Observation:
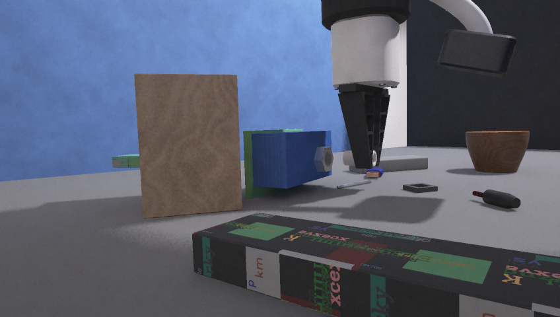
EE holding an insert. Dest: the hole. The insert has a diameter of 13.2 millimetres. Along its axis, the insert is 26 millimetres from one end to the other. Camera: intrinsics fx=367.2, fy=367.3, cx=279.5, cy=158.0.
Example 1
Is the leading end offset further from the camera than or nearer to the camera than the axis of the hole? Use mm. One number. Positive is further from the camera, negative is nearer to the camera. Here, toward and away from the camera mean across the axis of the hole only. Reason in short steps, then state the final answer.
Leading end at [345, 157], hole at [328, 159]
Gap along the axis ≈ 11.7 mm
Pushed straight in, it lands at [333, 157]
Its miss has a component of 5.2 px further from the camera
Scale that way ≈ 0.47 px/mm
Offset = 5.2 / 0.47 = 11.1 mm
Final answer: 11.1
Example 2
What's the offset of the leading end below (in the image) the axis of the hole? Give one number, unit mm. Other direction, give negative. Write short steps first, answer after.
Leading end at [345, 157], hole at [328, 159]
Gap along the axis ≈ 11.7 mm
Pushed straight in, it lands at [333, 157]
Its miss has a component of 1.5 px toward the top of the picture
Scale that way ≈ 1.14 px/mm
Offset = 1.5 / 1.14 = 1.3 mm
Final answer: -1.3
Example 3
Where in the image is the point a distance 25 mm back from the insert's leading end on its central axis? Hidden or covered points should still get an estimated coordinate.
[373, 158]
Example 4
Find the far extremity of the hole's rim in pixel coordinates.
[331, 159]
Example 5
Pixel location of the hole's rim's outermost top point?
[328, 151]
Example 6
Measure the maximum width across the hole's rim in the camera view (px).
15 px
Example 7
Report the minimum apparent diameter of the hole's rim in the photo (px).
6 px
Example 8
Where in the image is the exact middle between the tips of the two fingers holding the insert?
[367, 167]
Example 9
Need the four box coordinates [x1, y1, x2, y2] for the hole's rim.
[324, 151, 331, 166]
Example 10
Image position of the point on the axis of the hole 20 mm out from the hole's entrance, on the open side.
[350, 159]
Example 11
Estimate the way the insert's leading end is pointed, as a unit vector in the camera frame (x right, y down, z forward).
[-0.85, -0.02, 0.53]
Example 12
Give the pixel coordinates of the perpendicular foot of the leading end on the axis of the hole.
[340, 159]
